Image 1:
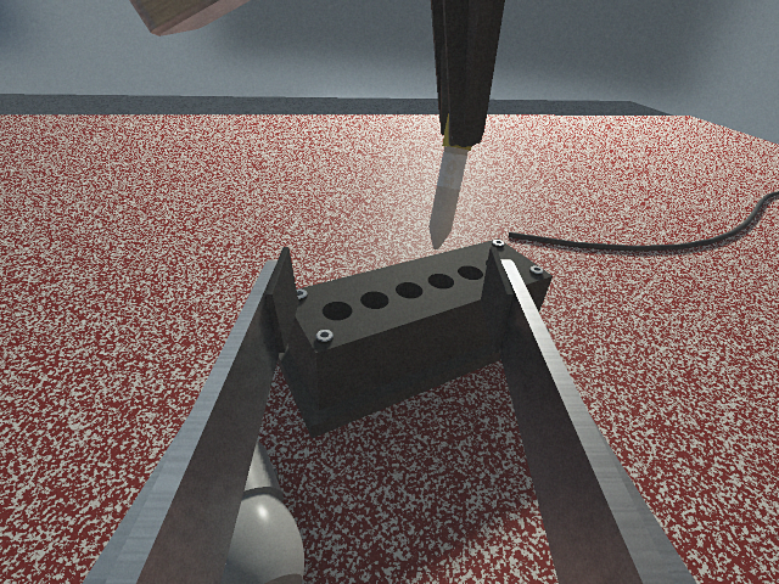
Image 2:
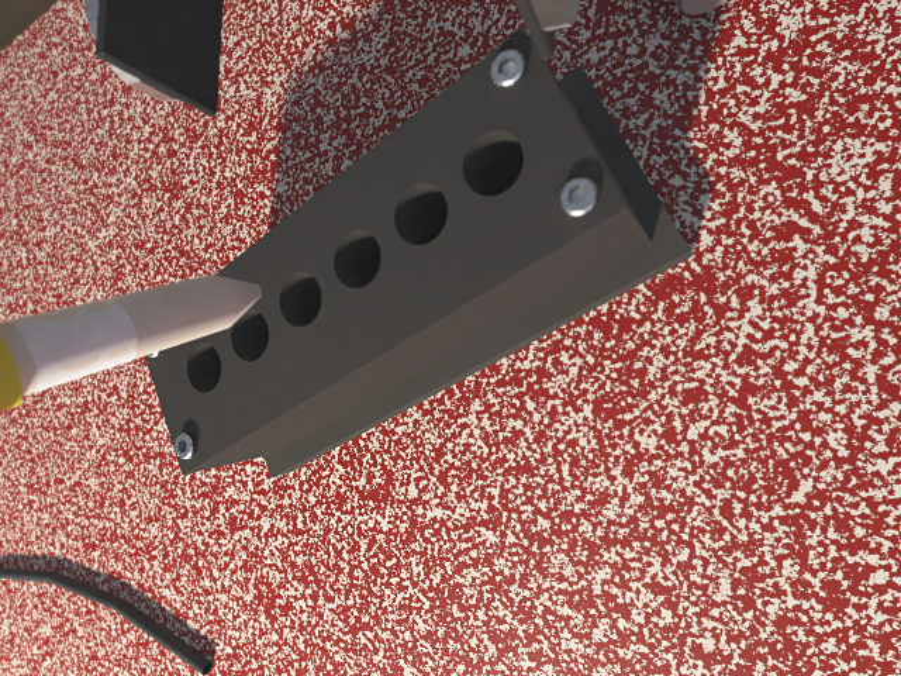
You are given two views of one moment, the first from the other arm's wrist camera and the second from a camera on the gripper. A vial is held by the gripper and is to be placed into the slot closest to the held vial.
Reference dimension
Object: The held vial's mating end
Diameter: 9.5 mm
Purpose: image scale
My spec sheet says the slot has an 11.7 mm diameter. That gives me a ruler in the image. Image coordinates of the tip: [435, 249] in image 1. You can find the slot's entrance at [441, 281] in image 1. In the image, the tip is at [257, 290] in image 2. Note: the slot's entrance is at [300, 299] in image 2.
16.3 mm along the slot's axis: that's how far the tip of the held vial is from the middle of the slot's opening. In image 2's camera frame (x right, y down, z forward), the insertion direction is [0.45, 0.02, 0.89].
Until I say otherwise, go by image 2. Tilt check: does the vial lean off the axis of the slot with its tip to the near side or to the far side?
Near side
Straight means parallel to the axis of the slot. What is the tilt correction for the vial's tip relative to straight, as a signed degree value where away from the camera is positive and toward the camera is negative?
+4.2°
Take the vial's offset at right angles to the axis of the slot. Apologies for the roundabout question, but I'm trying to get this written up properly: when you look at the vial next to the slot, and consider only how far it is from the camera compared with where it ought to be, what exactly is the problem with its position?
It's too close to the camera
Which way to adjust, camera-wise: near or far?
Far.
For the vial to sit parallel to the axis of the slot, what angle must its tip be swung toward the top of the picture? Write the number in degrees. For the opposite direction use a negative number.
-18.9
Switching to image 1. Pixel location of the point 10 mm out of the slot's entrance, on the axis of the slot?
[444, 262]
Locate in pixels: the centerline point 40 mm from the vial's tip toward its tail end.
[456, 148]
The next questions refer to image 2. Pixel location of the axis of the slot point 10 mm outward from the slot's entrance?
[264, 295]
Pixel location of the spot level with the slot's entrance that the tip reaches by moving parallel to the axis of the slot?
[316, 298]
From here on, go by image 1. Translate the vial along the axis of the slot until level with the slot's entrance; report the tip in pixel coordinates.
[430, 280]
